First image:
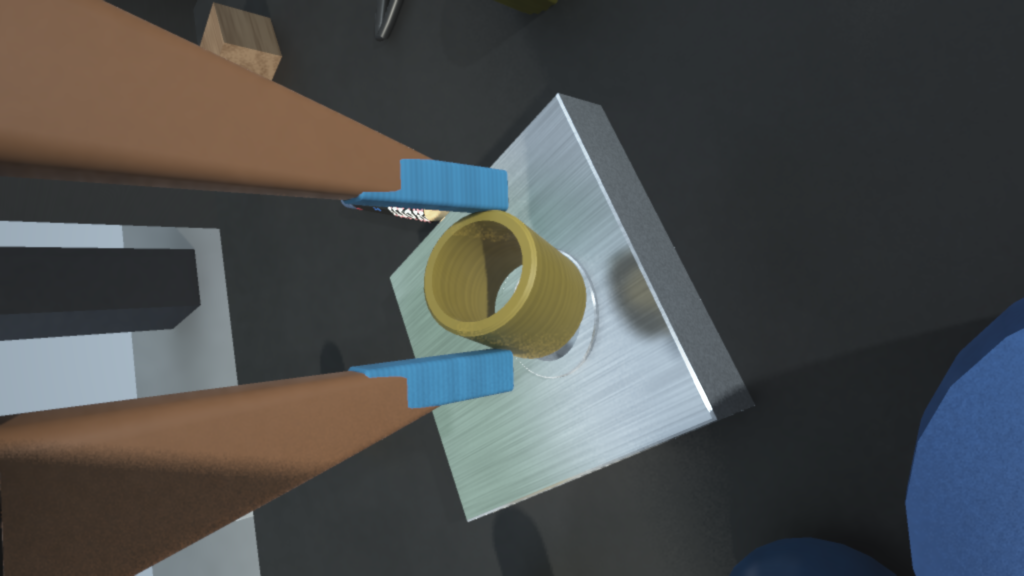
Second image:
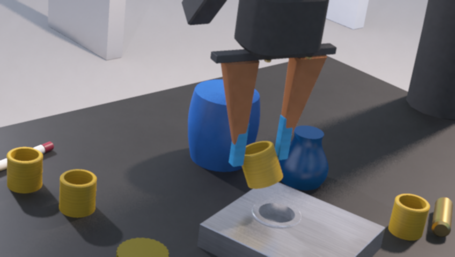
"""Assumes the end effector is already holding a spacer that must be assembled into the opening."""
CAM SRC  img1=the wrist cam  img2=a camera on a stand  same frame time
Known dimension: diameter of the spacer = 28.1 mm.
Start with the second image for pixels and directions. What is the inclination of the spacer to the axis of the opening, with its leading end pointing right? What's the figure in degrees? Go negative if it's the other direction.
24

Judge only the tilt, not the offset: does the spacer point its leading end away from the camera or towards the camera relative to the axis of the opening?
towards

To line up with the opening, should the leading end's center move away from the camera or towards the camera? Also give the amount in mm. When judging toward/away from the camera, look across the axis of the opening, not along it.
11 mm towards
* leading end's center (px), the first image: (533, 303)
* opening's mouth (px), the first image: (544, 312)
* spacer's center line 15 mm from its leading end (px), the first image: (504, 286)
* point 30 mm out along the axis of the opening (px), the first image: (463, 319)
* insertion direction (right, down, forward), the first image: [0.73, -0.03, 0.68]
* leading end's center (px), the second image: (265, 180)
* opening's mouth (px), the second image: (276, 212)
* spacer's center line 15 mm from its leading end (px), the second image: (260, 163)
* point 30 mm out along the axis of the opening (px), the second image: (282, 179)
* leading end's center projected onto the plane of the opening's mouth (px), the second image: (261, 202)
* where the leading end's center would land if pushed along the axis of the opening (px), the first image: (586, 299)
